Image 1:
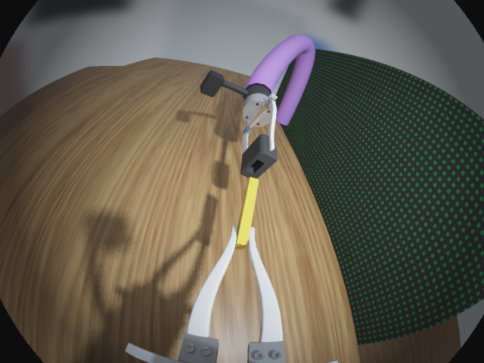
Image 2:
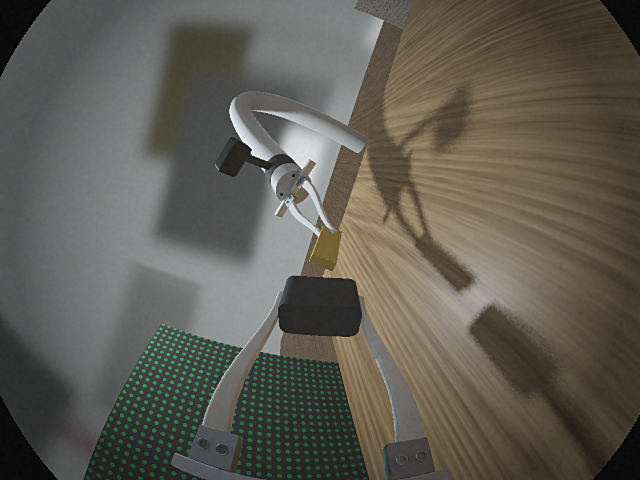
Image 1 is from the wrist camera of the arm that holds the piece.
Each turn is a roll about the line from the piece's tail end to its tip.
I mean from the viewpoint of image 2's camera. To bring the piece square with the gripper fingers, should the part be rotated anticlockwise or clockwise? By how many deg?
10.6° clockwise
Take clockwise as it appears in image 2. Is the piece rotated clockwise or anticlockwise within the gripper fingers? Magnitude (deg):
10.6° anticlockwise
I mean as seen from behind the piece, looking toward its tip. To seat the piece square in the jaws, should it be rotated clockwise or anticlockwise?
Anticlockwise
